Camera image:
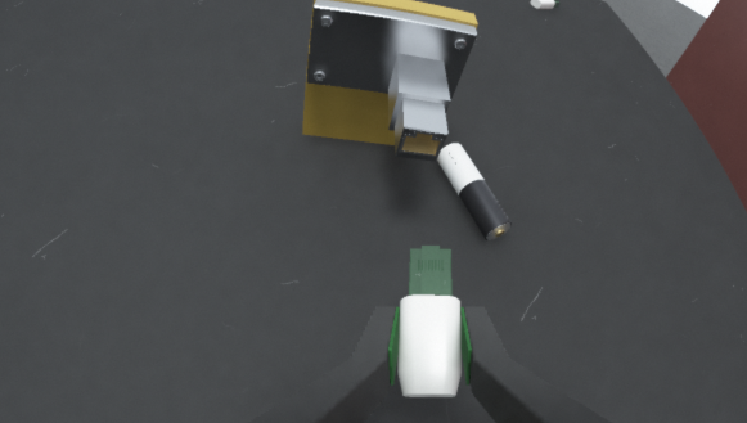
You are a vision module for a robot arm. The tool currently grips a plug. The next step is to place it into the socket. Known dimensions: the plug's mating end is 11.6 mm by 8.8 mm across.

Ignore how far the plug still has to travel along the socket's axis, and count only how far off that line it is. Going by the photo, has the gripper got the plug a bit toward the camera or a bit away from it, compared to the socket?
A bit away from the camera, 2.8 mm.
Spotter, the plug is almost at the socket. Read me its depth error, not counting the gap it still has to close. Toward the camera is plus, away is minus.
-2.8 mm
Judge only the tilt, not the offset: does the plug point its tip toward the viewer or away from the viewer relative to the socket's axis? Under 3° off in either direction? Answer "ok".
Toward
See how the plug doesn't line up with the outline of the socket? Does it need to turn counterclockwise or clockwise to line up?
clockwise
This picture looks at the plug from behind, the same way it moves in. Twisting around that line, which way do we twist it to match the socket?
Clockwise.
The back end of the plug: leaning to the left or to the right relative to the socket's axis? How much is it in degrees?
Left, 5°
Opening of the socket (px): (420, 145)
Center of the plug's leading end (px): (430, 253)
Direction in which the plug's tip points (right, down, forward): [0.01, -0.84, 0.54]
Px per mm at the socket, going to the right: 2.9
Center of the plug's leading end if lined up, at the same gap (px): (429, 248)
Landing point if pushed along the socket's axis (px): (422, 151)
